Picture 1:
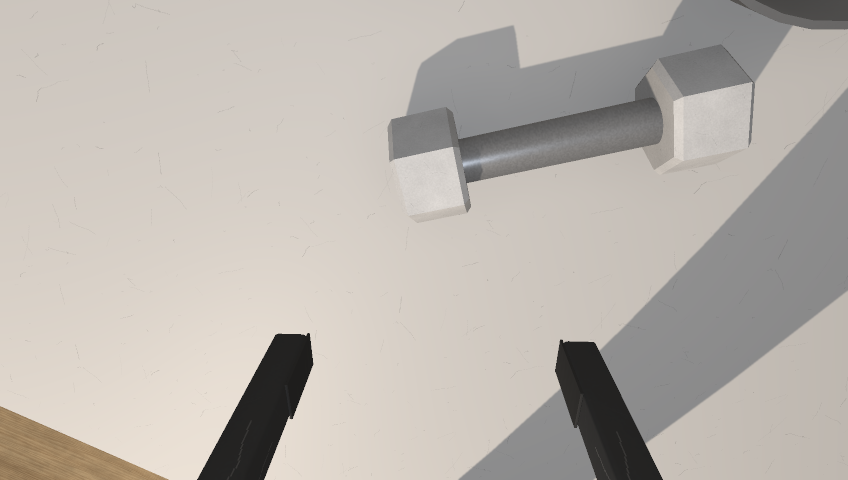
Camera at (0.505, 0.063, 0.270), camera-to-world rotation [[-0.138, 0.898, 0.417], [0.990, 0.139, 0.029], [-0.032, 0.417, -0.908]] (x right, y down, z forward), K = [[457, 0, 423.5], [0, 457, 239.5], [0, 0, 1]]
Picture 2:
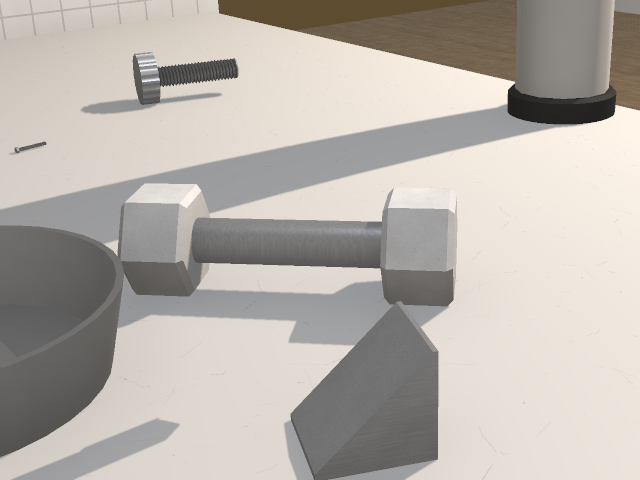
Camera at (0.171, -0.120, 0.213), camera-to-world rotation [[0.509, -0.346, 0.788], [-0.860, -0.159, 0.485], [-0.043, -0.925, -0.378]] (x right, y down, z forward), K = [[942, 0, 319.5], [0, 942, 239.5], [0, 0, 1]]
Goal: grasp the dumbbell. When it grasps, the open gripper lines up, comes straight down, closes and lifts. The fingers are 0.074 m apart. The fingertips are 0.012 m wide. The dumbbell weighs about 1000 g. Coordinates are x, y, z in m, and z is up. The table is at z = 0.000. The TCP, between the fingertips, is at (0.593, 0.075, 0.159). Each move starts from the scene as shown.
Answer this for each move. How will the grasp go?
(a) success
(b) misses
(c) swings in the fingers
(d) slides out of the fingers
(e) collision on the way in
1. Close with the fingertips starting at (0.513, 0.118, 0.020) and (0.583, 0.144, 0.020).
a
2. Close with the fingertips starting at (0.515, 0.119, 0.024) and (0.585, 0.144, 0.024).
a
